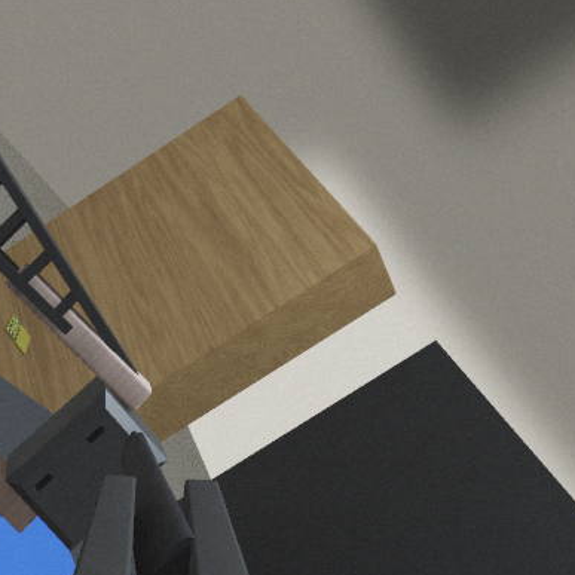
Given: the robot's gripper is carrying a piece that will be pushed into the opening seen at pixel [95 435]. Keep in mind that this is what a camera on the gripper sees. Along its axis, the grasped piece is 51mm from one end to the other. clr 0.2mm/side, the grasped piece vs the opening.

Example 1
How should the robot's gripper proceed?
Twist the piece 16.8° clockwise, as seen from its back end. Shift the piece 7.1 mm left. Then guide it straight in.

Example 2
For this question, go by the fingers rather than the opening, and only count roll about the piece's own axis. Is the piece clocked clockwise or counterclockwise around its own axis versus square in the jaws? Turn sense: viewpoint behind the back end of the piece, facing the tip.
Clockwise

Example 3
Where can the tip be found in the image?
(129, 436)

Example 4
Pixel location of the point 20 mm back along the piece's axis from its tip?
(141, 477)

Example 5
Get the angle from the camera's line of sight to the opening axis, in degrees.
21.4

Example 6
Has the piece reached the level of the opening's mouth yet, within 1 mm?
No

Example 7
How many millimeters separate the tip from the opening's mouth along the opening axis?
8.0 mm

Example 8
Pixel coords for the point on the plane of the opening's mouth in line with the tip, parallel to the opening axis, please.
(125, 423)
